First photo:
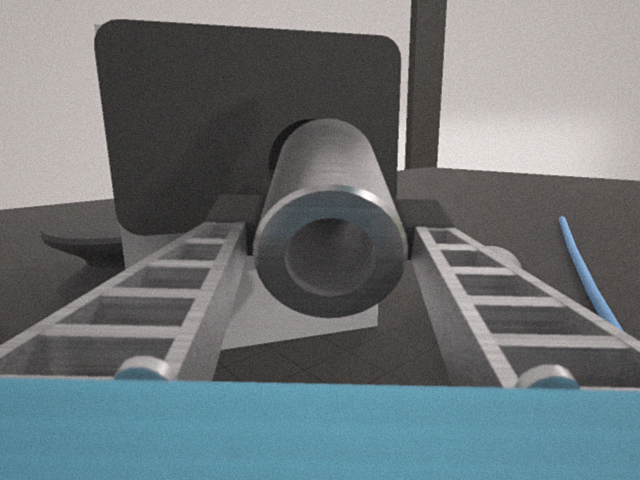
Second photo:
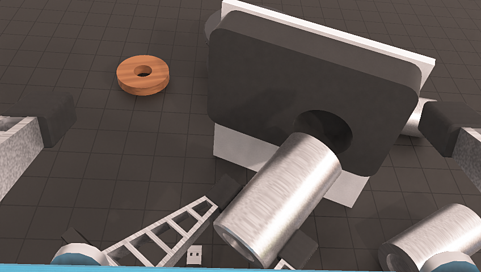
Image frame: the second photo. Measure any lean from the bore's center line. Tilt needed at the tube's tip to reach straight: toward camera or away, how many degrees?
Away, 14°

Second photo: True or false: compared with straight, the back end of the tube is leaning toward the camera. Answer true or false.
false

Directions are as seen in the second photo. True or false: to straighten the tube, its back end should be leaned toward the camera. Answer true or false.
true

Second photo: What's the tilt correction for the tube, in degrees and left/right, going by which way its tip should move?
17° left

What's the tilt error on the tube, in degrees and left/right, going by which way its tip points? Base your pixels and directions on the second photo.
17° right
